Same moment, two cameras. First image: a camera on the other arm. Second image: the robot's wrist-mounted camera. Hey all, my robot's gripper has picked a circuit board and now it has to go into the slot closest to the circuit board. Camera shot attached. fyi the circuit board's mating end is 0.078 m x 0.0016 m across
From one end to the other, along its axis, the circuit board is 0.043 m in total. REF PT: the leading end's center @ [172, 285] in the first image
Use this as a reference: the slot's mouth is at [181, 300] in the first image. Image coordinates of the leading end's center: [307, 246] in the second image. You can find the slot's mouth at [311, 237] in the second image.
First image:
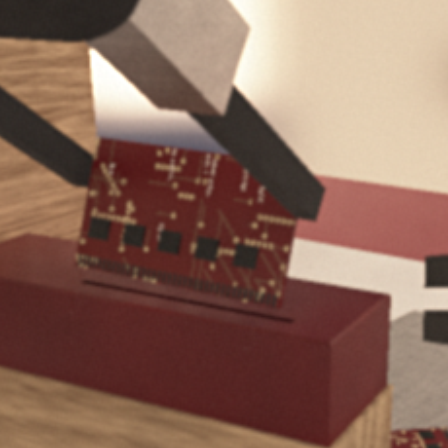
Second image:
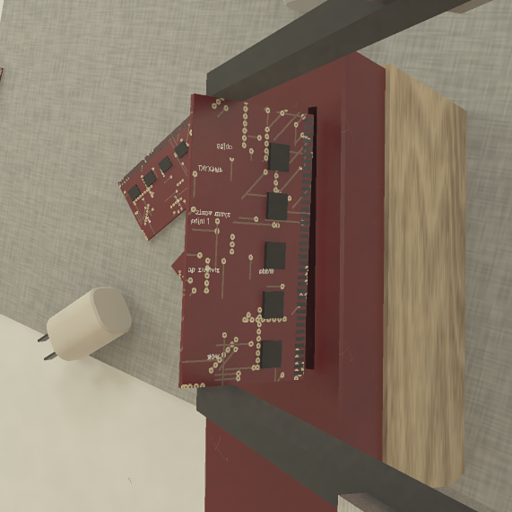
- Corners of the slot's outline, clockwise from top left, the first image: [80, 282], [86, 280], [293, 319], [289, 322]
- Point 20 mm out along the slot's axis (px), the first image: [179, 239]
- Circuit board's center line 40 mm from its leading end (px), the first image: [195, 161]
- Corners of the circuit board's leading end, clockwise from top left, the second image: [310, 121], [314, 120], [304, 373], [300, 372]
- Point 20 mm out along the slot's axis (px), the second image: [279, 236]
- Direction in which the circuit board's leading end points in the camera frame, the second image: [0.87, 0.04, 0.49]
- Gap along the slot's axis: 4.7 mm
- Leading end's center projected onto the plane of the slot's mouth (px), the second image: [314, 246]
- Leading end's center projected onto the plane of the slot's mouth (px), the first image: [172, 299]
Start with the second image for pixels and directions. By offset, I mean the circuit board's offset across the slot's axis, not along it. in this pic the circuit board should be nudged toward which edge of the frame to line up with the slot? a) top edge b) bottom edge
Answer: a
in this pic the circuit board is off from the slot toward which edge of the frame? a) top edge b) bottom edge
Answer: b
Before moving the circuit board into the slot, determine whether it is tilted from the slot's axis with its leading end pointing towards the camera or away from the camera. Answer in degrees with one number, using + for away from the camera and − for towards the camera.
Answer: -20
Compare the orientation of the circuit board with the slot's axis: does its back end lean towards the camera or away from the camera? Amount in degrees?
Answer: Away, 20°
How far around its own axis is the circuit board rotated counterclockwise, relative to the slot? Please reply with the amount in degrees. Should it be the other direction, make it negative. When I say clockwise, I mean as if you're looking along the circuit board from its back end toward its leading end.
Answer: -1
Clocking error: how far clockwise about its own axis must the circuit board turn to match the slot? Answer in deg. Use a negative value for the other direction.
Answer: -1
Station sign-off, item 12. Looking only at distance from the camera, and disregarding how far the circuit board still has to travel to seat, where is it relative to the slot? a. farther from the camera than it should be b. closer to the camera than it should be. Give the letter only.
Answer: b
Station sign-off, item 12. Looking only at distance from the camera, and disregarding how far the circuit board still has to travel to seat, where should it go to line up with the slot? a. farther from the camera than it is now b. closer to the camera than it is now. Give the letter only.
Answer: a
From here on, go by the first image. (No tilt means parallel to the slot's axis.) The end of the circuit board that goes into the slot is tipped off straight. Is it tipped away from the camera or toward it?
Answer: toward
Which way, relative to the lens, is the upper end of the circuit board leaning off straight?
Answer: Away from the lens
